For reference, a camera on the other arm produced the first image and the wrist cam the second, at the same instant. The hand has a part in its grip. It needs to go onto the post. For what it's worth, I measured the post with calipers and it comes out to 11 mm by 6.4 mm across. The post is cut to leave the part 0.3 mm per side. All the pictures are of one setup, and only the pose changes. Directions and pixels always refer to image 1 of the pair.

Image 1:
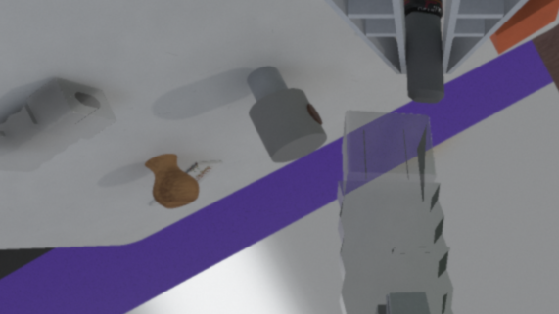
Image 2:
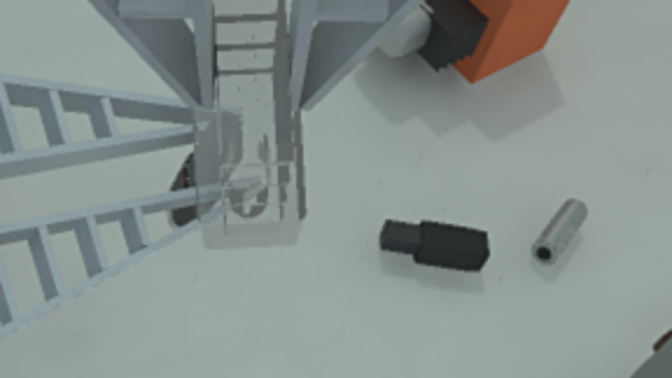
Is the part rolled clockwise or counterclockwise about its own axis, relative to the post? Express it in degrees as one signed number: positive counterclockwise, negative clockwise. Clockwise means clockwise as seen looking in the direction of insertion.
0
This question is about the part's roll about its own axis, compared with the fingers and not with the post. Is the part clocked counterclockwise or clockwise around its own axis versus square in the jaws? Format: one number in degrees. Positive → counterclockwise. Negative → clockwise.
3
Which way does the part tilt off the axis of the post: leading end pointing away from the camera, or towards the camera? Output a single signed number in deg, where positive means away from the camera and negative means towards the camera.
12
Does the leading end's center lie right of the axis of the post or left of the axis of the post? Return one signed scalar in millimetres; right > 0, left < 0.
-12.5
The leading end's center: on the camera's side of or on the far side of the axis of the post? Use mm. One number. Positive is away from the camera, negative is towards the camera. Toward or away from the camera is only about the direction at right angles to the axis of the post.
-2.0

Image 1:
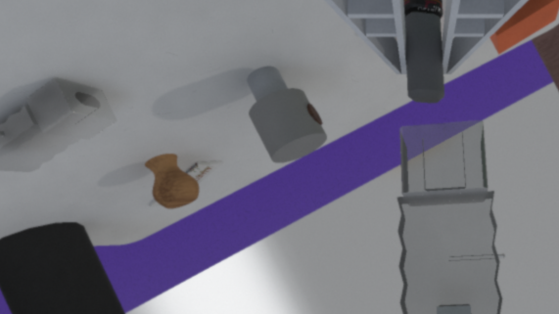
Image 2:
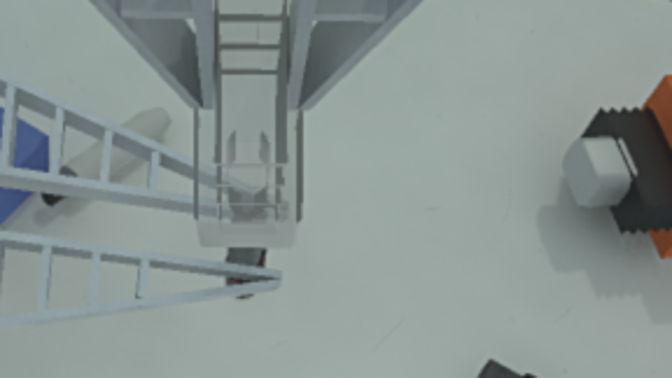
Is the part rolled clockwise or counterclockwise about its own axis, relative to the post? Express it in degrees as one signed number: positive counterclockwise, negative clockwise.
19
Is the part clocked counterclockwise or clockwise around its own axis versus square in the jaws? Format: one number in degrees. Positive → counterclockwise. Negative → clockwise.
0
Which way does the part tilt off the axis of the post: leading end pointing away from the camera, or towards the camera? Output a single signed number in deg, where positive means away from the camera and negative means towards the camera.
0
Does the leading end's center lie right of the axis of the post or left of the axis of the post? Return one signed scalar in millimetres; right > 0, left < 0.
4.1
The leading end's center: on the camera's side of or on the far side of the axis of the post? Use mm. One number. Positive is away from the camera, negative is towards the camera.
-0.2

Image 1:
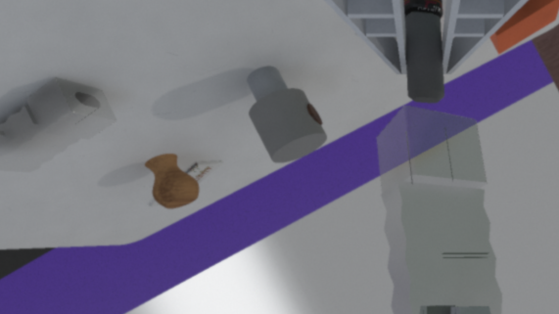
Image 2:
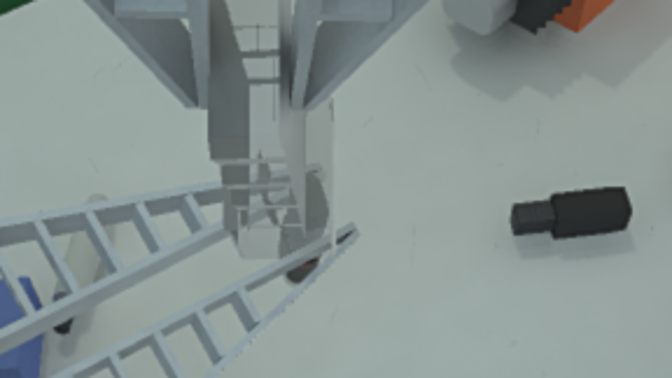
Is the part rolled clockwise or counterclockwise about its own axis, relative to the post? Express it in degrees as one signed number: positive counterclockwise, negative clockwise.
-16
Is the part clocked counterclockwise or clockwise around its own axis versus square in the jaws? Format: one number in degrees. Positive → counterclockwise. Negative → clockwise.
0
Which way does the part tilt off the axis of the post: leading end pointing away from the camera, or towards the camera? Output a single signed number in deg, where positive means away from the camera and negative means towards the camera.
6
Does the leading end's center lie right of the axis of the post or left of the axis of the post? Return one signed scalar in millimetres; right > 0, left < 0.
-0.6
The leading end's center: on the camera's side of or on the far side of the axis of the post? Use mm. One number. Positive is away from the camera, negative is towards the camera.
-6.0

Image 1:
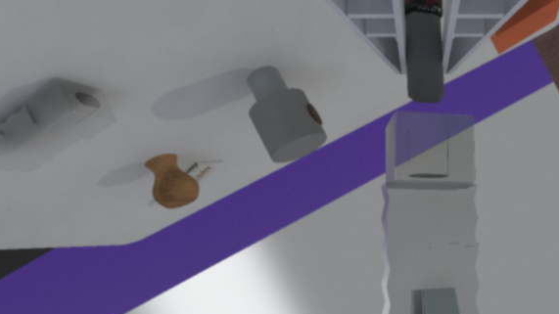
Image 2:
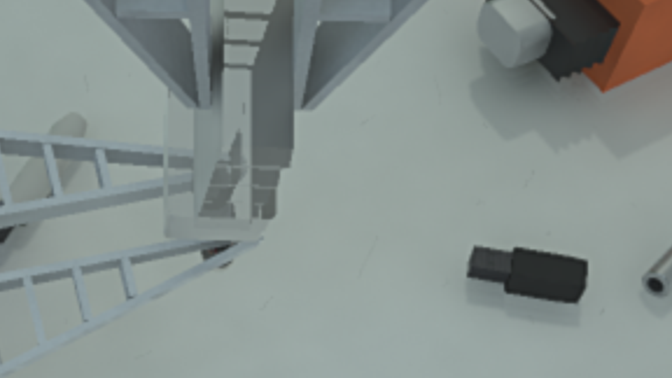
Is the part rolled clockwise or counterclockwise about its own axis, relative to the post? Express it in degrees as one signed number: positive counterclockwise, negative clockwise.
0
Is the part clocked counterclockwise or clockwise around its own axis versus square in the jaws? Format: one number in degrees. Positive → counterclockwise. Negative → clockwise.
0
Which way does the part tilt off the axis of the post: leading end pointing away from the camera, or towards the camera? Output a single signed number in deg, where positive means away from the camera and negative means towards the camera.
-7
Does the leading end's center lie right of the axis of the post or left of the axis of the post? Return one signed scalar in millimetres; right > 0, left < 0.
0.1
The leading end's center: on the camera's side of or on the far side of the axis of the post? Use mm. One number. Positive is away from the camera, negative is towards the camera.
0.0
